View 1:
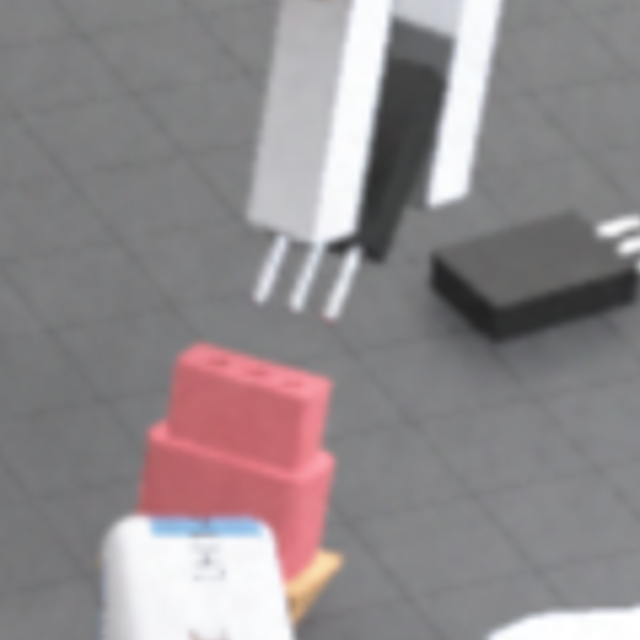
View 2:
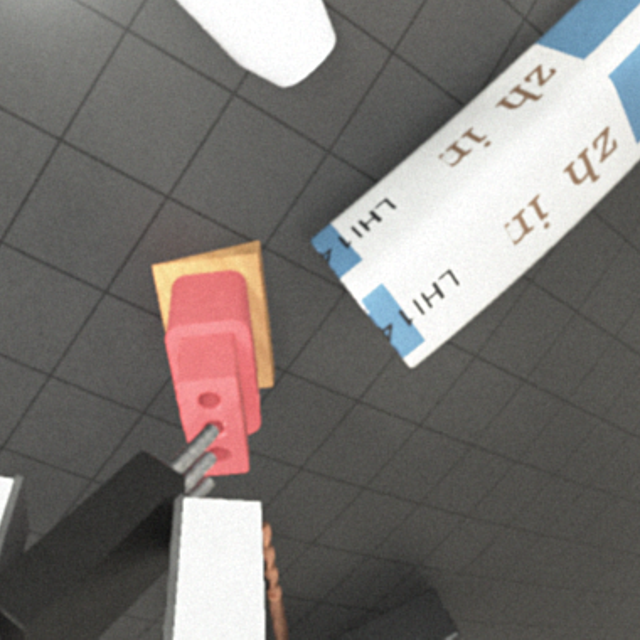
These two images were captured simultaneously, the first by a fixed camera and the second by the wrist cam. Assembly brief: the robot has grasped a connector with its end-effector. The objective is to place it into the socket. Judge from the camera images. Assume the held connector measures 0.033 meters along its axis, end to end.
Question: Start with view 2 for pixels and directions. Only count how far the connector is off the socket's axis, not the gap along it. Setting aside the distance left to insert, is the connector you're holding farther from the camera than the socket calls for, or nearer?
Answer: Nearer
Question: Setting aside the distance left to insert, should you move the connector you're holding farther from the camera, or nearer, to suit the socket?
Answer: Farther
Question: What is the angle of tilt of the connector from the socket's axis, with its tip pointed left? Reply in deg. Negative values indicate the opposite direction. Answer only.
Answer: -34
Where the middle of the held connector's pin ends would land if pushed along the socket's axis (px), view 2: [211, 409]
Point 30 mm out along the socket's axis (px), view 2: [208, 617]
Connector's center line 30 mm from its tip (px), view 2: [34, 625]
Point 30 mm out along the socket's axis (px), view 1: [291, 137]
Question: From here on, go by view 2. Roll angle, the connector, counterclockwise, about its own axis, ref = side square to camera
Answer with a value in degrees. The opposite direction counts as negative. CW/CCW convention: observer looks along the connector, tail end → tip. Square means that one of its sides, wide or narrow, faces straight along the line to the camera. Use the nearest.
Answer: 23
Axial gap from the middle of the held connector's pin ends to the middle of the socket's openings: 9 mm
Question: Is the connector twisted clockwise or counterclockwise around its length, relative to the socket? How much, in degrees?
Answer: Clockwise, 12°
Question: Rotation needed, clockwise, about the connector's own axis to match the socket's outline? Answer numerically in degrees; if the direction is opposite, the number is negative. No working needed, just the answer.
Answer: -12
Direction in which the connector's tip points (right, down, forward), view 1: [-0.35, 0.93, -0.07]
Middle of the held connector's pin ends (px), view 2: [210, 457]
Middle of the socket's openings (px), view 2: [214, 429]
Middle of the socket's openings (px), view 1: [253, 371]
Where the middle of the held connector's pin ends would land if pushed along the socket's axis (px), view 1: [280, 379]
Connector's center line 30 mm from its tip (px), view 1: [377, 86]
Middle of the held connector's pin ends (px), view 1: [292, 310]
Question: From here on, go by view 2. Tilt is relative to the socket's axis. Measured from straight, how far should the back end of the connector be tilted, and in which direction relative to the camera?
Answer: 4°, toward the camera
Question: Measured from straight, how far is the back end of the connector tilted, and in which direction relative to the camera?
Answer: 4°, away from the camera
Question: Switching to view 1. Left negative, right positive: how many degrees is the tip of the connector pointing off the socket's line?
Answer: -11°
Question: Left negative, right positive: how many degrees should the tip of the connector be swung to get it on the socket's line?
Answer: 11°
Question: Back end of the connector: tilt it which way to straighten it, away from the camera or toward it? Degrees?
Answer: Toward the camera, 33°
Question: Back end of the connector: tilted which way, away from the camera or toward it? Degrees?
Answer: Away from the camera, 33°
